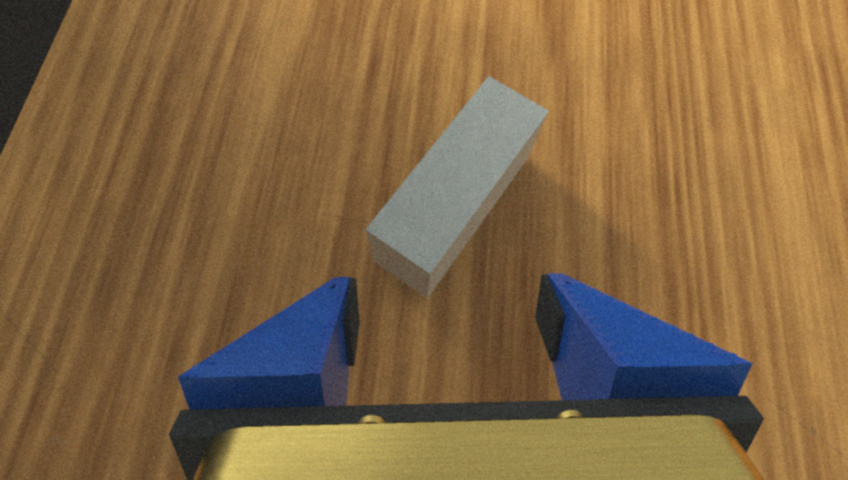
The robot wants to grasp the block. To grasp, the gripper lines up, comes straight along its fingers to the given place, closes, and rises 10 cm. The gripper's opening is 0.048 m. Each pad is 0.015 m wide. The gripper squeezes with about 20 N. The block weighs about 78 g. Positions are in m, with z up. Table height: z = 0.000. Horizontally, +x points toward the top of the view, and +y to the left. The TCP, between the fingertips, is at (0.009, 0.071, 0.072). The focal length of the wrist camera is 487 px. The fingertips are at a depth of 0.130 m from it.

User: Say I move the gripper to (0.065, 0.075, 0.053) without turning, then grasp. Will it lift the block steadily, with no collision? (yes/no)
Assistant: no

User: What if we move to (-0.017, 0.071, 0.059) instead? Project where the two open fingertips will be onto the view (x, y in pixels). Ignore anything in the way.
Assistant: (358, 402) and (533, 398)

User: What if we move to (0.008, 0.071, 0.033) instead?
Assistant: (370, 326) and (510, 323)

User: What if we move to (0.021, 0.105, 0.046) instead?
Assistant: (263, 279) and (412, 276)
